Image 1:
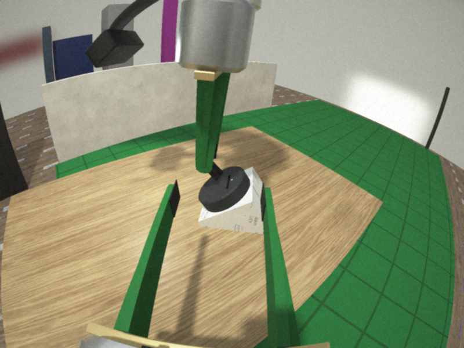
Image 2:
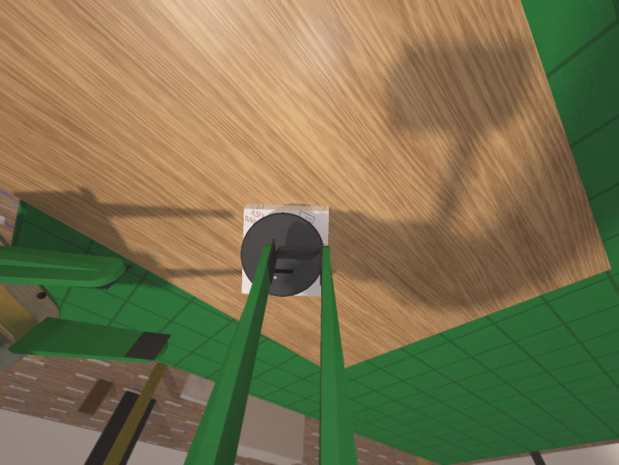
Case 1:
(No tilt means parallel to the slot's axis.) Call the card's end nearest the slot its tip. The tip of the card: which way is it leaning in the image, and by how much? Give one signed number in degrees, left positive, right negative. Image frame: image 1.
-8.4°
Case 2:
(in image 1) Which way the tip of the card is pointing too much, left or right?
It points too much to the right.
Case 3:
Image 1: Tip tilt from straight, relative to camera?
20.3° toward the camera.
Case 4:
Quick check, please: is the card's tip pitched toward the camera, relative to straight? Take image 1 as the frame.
Yes
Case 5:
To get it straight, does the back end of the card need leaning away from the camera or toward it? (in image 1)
Toward the camera
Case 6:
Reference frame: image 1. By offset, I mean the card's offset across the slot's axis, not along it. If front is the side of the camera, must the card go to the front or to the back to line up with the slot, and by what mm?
To the front, 14 mm.
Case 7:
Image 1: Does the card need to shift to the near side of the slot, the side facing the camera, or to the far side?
near
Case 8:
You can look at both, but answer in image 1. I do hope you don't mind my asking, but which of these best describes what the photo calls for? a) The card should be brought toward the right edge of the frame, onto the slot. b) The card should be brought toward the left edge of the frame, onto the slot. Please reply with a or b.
a
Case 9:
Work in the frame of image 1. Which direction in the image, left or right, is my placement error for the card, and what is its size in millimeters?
Left, 4 mm
